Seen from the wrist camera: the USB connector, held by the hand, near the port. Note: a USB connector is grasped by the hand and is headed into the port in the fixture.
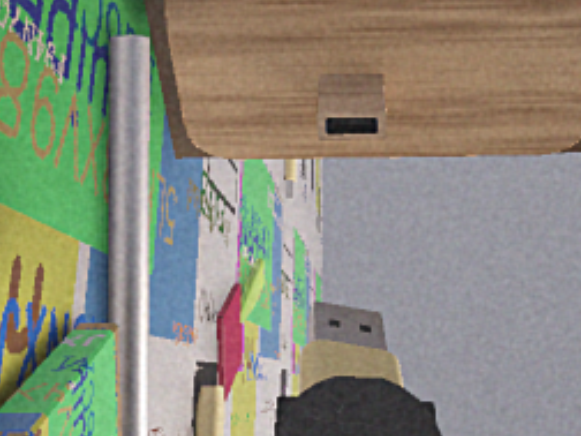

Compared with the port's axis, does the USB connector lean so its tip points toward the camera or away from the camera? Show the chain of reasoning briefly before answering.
If it were straight, the USB connector would be seen about 54° from end-on
It's seen about 34° from end-on
Its rear end leans 54 - 34 = 20° toward the camera, so its tip points away from the camera
Answer: Away

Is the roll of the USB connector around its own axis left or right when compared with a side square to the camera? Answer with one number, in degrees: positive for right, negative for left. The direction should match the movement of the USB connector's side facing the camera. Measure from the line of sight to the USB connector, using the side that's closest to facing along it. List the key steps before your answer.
Across its tip, its midline runs from (310, 311) to (378, 323)
Square to the camera, that would run from (309, 320) to (379, 313)
So it's rolled about 18° right
Answer: 18

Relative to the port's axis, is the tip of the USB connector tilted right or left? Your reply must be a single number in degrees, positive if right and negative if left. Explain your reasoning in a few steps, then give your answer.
Tip at (344, 317)
10 mm back along its center line: (348, 354)
If it were straight, that would be at (344, 369)
The difference has a component of 3.8 px right
At about 6.26 px/mm, that's 3.8 / 6.26 = 0.6 mm
Its rear end leans asin(0.6 / 10) = 3° that way, so its tip points left
Answer: -3

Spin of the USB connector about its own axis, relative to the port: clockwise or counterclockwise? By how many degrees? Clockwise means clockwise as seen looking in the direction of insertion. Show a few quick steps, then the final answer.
Across its tip, its midline runs from (310, 311) to (378, 323)
Matched to the port, that would run from (309, 319) to (379, 314)
So it's rolled about 16° clockwise
Answer: Clockwise, 16 degrees

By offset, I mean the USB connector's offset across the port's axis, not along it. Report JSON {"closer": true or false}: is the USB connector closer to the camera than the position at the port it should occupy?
{"closer": true}

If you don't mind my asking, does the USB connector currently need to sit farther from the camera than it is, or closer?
farther

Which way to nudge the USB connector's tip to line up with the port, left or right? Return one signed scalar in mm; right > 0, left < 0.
1.2

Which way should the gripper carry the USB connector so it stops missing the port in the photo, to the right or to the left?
It should carry it to the right.

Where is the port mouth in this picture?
(351, 126)

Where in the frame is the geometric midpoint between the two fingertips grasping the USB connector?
(352, 425)

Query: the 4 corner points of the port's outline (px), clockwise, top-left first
(324, 118), (377, 117), (377, 133), (325, 134)

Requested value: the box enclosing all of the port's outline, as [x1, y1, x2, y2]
[324, 117, 377, 134]

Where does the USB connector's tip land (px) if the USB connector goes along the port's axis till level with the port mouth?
(346, 85)
